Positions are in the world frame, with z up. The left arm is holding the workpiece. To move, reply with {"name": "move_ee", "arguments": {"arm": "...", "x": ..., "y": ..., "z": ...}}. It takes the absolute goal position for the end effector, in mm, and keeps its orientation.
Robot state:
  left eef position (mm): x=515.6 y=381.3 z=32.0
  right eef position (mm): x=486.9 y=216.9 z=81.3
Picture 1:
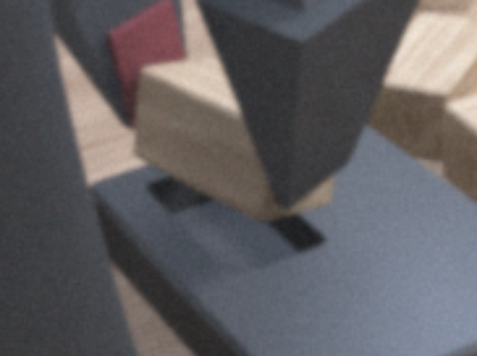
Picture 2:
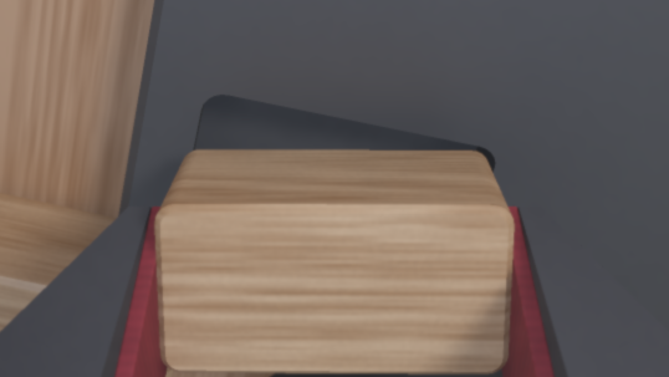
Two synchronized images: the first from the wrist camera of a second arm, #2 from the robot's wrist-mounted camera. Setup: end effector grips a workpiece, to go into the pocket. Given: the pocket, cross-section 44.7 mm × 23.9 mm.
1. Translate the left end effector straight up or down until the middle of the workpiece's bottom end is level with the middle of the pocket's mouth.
{"name": "move_ee", "arguments": {"arm": "left", "x": 515.6, "y": 381.3, "z": 23.5}}

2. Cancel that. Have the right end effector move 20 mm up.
{"name": "move_ee", "arguments": {"arm": "right", "x": 486.9, "y": 216.9, "z": 101.3}}
